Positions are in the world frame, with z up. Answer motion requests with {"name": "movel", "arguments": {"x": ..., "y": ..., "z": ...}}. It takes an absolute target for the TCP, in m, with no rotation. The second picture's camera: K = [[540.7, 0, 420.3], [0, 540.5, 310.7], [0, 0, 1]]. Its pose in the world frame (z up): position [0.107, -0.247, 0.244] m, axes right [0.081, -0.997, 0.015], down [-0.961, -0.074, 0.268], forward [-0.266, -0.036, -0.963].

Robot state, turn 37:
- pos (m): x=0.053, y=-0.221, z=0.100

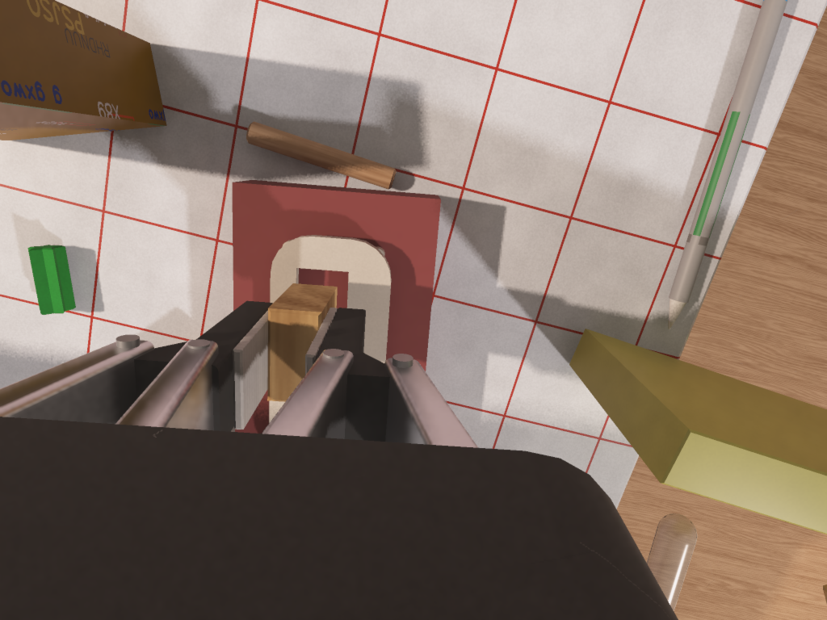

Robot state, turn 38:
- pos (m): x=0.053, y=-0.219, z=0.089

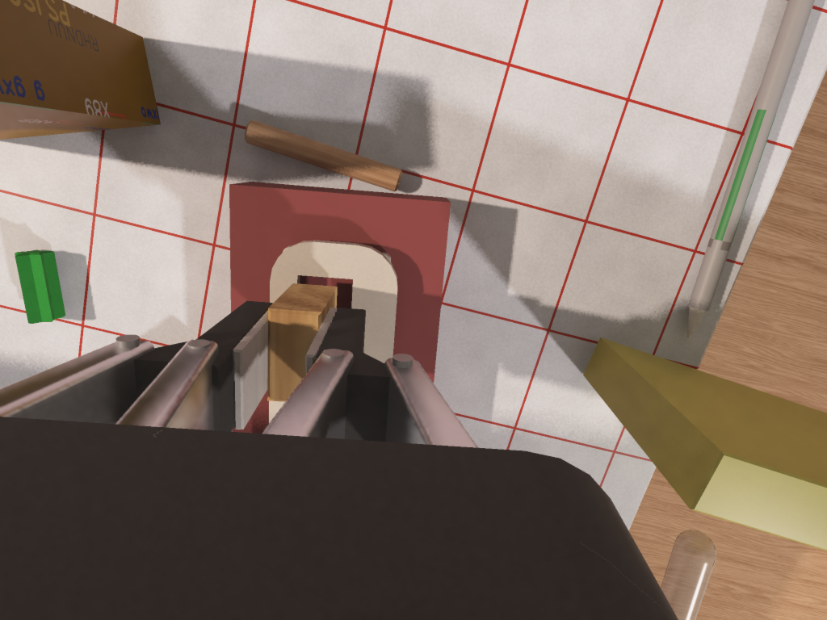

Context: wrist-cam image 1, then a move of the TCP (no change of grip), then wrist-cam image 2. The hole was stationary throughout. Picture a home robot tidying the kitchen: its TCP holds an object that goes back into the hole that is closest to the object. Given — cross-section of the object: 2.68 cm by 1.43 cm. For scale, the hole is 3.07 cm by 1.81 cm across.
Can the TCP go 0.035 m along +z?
{"name": "movel", "arguments": {"x": 0.053, "y": -0.219, "z": 0.124}}

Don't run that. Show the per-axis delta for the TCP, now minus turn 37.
x=0.000, y=0.002, z=-0.011
